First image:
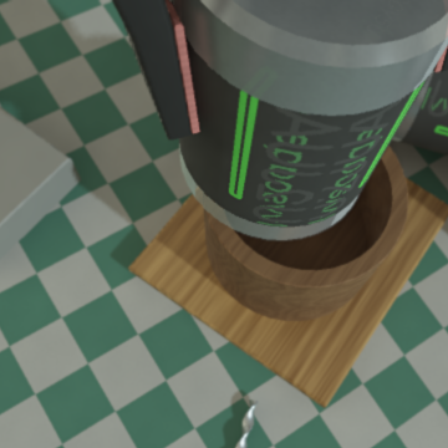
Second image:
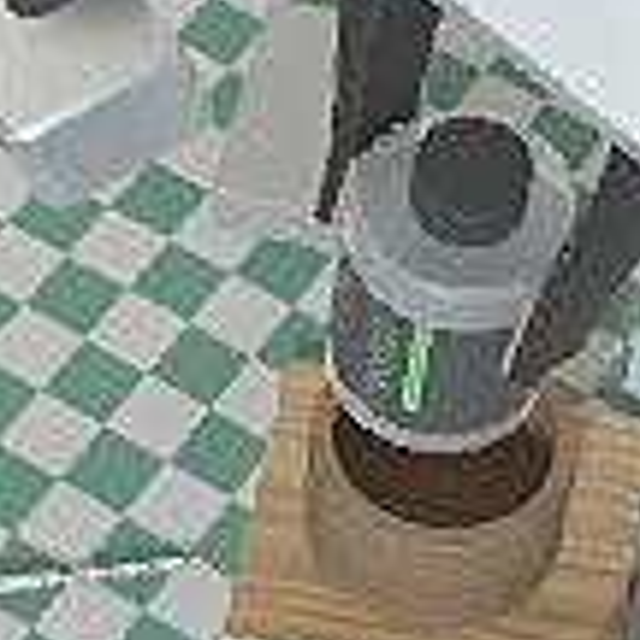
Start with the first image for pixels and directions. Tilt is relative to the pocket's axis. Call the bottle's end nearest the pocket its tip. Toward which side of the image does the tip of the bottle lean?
Left
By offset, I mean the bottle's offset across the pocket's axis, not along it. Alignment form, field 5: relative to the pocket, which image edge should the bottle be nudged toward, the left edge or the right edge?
Right edge
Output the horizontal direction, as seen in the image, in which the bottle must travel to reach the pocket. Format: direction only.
right
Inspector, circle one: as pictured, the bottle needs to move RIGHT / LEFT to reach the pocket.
Right
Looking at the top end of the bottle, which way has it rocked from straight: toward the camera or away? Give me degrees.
Away from the camera, 2°
